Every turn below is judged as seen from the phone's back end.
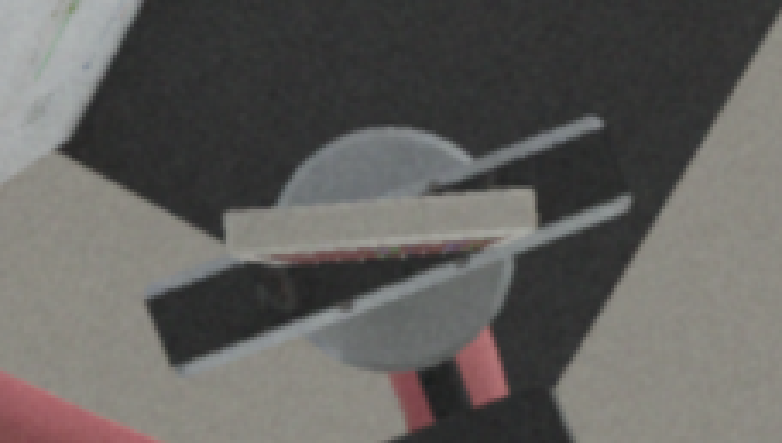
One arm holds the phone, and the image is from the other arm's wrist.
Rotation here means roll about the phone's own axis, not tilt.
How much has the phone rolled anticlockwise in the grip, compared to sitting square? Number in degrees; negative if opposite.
16
